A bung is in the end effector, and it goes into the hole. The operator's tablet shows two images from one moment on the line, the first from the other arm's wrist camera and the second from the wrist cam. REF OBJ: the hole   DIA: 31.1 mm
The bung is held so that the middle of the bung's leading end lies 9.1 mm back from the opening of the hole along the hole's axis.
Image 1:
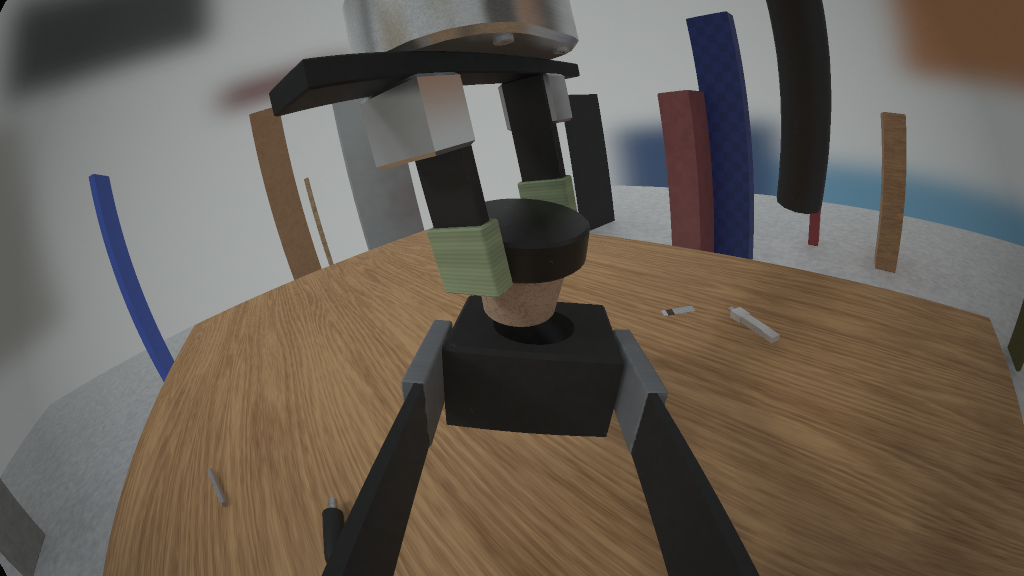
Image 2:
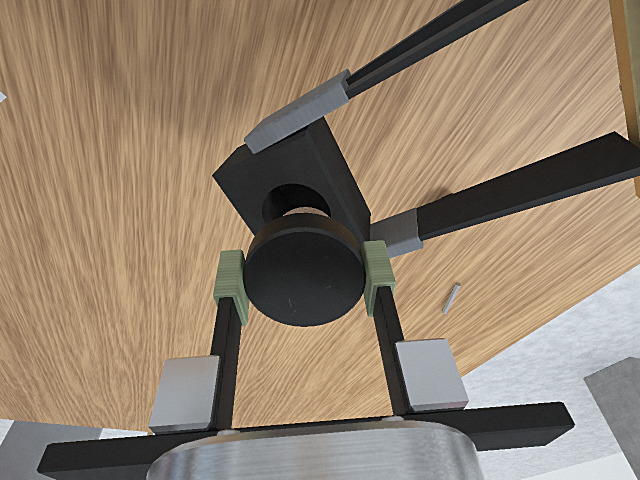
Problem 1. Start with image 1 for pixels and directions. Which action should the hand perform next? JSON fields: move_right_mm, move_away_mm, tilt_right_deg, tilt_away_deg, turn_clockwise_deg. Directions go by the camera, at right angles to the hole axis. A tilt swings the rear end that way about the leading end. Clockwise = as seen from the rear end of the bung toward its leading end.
{"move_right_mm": 5.9, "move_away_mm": 3.4, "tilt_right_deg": 0, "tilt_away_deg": 10, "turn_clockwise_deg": 0}
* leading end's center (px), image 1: (519, 305)
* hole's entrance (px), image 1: (533, 324)
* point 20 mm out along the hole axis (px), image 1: (537, 274)
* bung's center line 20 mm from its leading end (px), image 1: (521, 255)
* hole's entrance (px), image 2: (296, 215)
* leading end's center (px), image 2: (305, 234)
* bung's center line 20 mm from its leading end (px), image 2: (305, 261)
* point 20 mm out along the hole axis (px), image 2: (286, 241)
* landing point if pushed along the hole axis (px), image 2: (309, 223)
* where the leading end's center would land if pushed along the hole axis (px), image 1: (517, 327)
